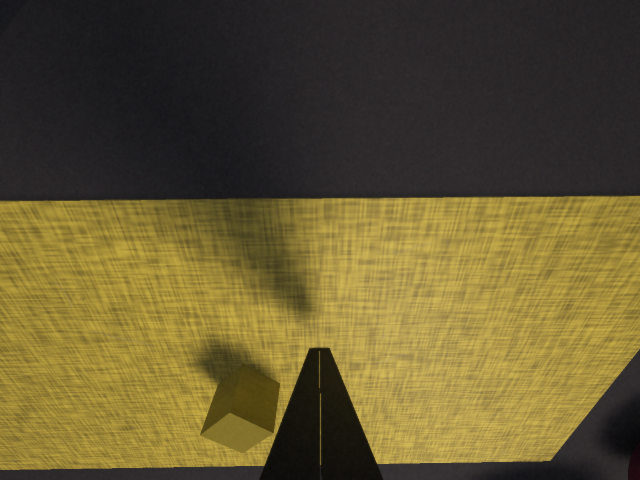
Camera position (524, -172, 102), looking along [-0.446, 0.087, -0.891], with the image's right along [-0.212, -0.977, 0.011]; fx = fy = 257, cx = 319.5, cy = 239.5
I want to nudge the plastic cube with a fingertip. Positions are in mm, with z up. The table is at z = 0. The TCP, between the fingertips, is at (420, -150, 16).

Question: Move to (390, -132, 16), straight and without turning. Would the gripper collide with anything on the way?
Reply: No.

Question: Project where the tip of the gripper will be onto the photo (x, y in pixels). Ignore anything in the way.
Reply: (297, 396)

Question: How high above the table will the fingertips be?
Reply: 16 mm

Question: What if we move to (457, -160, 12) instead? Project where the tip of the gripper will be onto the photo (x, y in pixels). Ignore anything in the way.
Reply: (321, 285)

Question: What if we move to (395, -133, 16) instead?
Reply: (296, 390)
